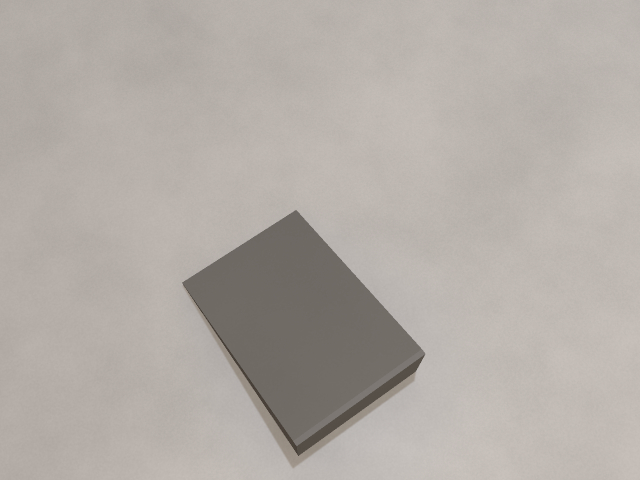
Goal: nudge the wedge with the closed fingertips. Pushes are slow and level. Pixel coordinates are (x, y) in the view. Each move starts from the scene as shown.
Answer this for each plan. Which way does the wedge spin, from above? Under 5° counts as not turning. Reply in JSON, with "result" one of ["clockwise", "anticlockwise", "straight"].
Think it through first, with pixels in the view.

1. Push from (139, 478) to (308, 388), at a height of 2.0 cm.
Center of mass: (313, 343)
Looking along the push, its line passes 1.5 cm right of the center of mass.
Pushing on the right turns it counterclockwise.
Answer: {"result": "anticlockwise"}

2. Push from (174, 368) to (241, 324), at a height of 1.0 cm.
Center of mass: (313, 343)
Looking along the push, its line passes 2.1 cm left of the center of mass.
Pushing on the left turns it clockwise.
Answer: {"result": "clockwise"}

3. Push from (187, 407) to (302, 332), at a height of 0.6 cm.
Center of mass: (313, 343)
Looking along the push, its line passes 0.7 cm left of the center of mass.
Pushing on the left turns it clockwise.
Answer: {"result": "clockwise"}

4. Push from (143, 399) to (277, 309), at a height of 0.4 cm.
Center of mass: (313, 343)
Looking along the push, its line passes 1.9 cm left of the center of mass.
Pushing on the left turns it clockwise.
Answer: {"result": "clockwise"}
